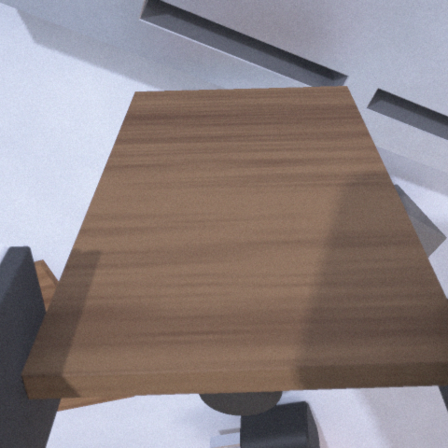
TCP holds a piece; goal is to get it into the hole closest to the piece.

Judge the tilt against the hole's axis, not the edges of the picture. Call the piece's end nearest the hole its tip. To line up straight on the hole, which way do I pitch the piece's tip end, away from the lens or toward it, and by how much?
Toward the lens, 7.0°

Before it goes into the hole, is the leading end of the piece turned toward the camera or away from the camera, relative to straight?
away

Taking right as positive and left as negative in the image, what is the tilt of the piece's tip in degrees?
-2.1°

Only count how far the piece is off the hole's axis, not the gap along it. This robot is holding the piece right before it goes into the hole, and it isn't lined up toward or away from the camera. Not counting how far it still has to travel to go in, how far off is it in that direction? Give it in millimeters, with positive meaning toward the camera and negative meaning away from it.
-7 mm

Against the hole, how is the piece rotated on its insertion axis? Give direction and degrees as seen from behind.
Anticlockwise 23.3°

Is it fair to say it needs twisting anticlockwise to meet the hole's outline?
No
